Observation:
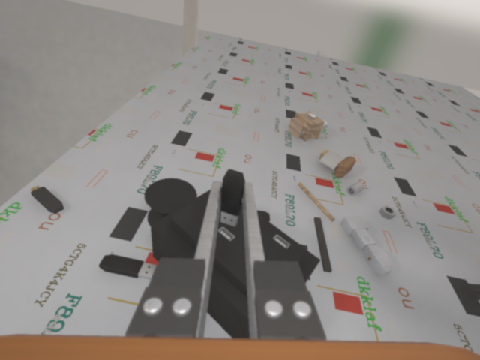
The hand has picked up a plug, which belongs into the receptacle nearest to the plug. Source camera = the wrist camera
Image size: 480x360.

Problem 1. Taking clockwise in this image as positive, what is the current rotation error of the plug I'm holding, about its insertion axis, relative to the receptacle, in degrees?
-20°
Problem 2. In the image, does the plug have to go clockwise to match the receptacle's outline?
Yes.
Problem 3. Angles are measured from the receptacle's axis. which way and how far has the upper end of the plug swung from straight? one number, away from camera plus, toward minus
+2°
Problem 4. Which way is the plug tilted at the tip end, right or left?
Right
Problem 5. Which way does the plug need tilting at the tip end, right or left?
Left
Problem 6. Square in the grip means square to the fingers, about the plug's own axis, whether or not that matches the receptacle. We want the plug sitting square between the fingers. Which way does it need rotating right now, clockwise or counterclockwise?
It needs rotating counterclockwise, by 20°.
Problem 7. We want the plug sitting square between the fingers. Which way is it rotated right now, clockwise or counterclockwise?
Right now it's rotated clockwise, by 20°.
